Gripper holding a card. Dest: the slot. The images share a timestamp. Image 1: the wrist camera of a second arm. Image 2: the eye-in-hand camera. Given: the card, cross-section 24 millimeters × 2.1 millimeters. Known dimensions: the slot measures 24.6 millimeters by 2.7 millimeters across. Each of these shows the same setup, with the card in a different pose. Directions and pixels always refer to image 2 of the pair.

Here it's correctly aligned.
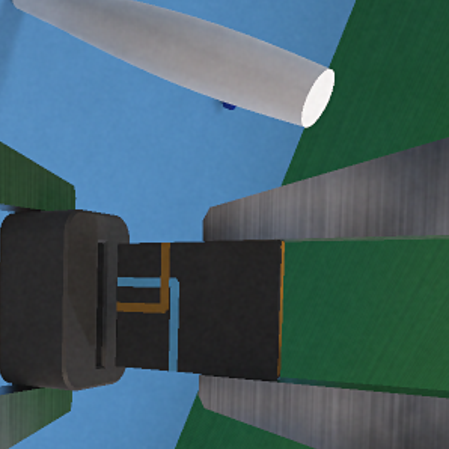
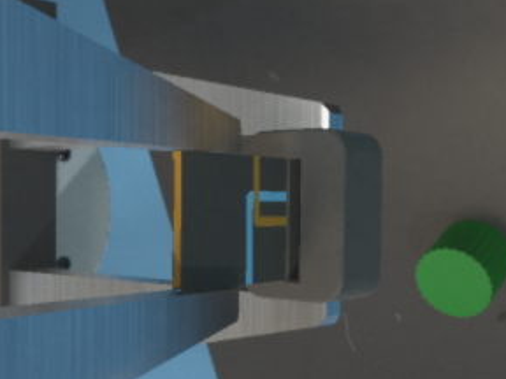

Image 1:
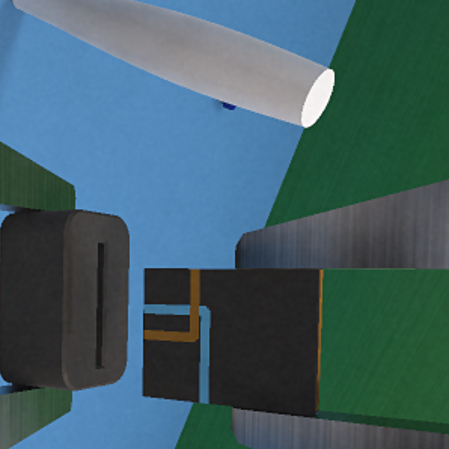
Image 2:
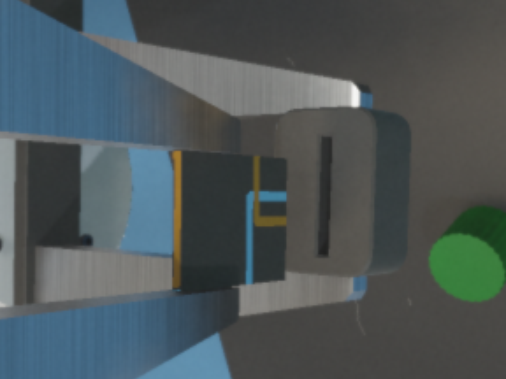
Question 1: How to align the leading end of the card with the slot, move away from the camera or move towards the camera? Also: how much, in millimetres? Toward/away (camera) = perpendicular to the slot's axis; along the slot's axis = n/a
towards, 3 mm
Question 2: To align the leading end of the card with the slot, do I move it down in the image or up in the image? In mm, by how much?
up, 5 mm
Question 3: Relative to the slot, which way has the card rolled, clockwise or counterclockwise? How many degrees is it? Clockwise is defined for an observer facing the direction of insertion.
counterclockwise, 1°
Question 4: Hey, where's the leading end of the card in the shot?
[282, 219]
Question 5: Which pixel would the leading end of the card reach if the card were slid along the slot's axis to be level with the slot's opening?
[312, 219]

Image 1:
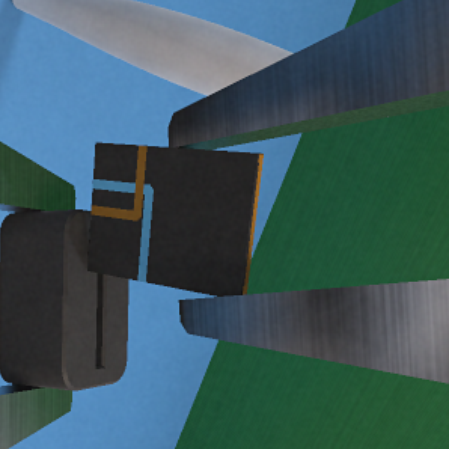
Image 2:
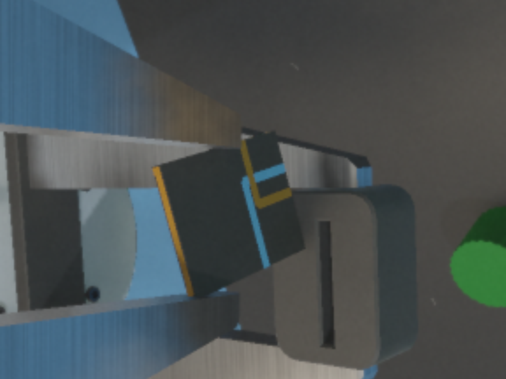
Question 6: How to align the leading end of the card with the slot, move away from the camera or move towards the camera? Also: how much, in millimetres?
towards, 3 mm
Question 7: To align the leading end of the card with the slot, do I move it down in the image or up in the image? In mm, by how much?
down, 19 mm
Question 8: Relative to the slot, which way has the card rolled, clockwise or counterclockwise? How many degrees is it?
counterclockwise, 8°
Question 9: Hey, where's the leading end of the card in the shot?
[287, 190]
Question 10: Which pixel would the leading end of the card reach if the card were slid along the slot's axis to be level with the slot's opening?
[292, 189]

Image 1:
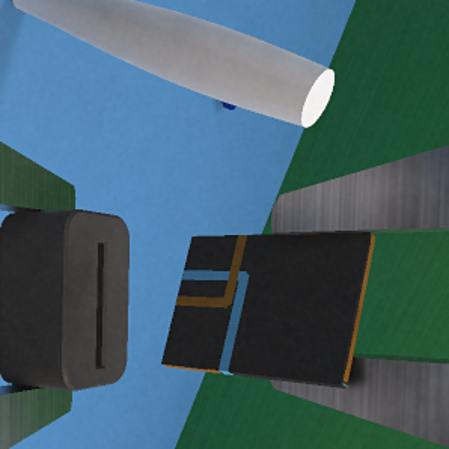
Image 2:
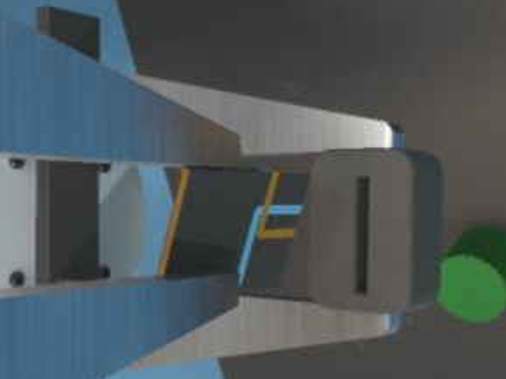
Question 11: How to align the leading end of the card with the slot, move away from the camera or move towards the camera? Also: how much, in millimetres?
towards, 5 mm
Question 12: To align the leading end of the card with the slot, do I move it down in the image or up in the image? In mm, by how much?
down, 2 mm
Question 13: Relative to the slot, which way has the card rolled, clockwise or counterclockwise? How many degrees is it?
clockwise, 20°
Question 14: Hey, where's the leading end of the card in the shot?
[291, 229]
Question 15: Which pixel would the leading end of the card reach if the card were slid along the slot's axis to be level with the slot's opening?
[338, 227]

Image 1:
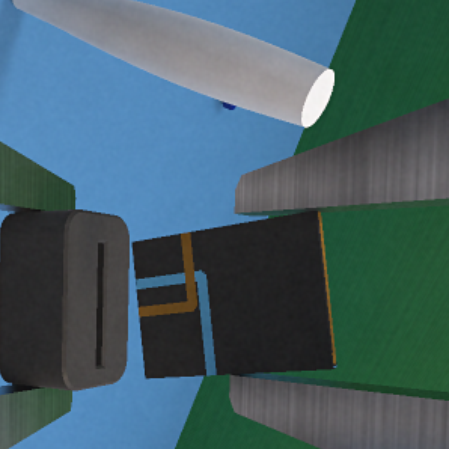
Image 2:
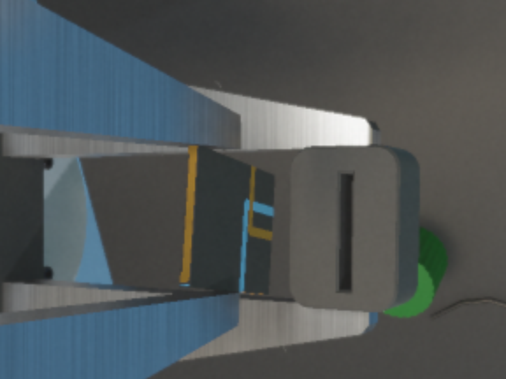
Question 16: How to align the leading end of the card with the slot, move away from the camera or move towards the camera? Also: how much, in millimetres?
towards, 11 mm
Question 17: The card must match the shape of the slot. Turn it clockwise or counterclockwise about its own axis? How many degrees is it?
clockwise, 1°
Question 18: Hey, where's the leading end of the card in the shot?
[267, 234]
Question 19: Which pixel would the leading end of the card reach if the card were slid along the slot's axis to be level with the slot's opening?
[296, 232]

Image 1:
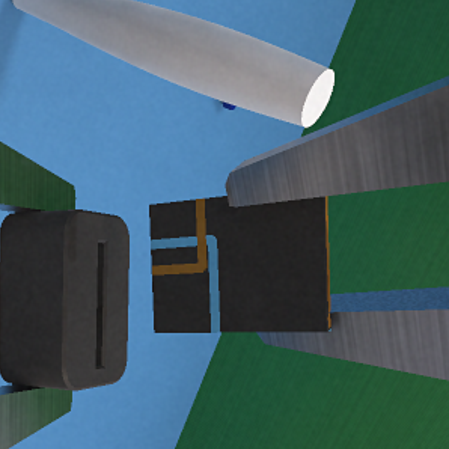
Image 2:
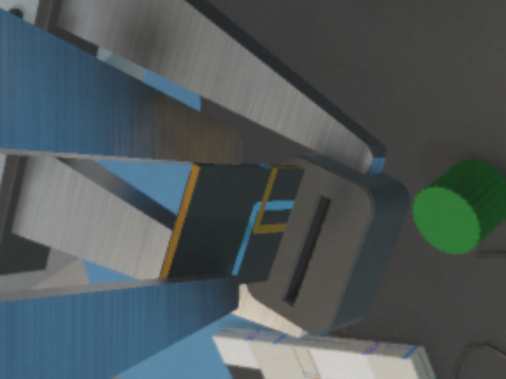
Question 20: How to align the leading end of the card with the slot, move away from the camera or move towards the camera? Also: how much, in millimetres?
away, 3 mm
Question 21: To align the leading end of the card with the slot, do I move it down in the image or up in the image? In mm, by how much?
down, 6 mm
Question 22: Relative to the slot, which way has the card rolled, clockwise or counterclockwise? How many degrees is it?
counterclockwise, 2°
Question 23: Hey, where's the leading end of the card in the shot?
[282, 223]
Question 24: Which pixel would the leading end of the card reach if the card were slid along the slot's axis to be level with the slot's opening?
[314, 219]
